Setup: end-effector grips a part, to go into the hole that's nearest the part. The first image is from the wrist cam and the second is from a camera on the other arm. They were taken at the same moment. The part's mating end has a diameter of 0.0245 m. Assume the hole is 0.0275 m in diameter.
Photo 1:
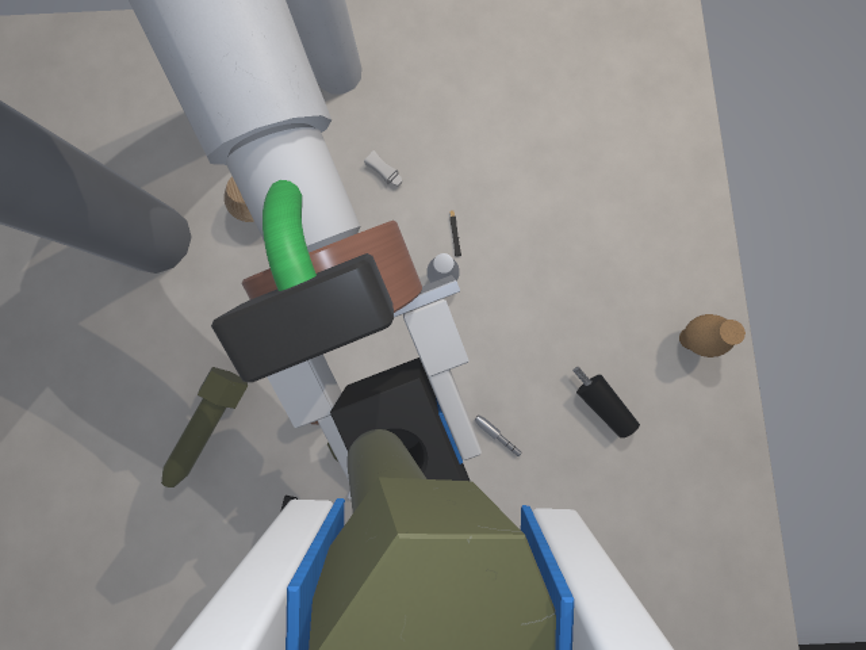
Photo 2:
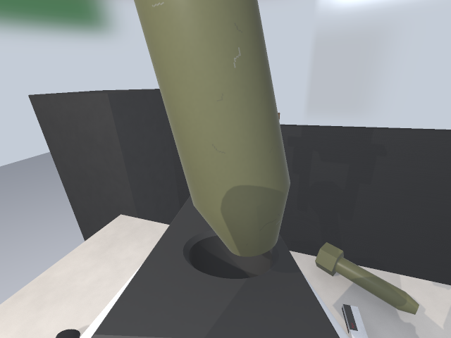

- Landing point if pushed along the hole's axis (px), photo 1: (375, 440)
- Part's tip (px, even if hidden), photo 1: (373, 449)
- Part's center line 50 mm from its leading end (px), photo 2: (204, 37)
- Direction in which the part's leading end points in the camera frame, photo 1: [-0.25, 0.03, 0.97]
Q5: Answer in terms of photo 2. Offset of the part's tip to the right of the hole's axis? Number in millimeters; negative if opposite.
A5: 6.2
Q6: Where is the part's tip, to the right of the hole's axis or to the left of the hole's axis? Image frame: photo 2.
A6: Right
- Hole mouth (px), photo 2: (230, 248)
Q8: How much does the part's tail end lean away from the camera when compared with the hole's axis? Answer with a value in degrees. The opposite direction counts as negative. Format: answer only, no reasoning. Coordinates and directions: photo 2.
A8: -6.8
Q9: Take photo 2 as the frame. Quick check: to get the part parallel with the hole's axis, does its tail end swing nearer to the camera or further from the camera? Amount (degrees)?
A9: Further, 6.8°
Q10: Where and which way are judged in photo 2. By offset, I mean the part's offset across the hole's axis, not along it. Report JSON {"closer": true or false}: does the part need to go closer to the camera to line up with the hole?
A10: {"closer": false}
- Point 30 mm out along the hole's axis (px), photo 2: (235, 157)
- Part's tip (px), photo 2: (252, 240)
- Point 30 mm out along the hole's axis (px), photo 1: (390, 495)
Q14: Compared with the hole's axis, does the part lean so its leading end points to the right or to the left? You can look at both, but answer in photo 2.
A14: Right
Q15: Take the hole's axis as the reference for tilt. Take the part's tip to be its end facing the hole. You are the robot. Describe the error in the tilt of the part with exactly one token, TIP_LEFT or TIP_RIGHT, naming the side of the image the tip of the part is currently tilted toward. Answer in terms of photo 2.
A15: TIP_RIGHT
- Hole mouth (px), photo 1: (395, 459)
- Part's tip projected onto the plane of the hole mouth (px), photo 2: (250, 271)
